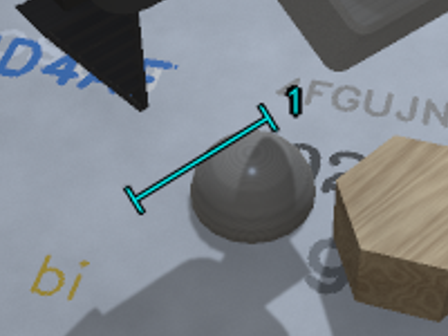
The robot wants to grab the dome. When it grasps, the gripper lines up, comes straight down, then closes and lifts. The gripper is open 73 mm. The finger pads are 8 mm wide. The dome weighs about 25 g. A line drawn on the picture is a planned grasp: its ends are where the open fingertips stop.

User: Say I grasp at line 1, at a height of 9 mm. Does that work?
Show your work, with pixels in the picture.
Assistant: Open fingertips: (134, 200) and (268, 117)
Way in: clear.
The fingers overlap it by 10 mm from their tips.
They only catch its edge, so the first finger pushes it aside.
Answer: No.
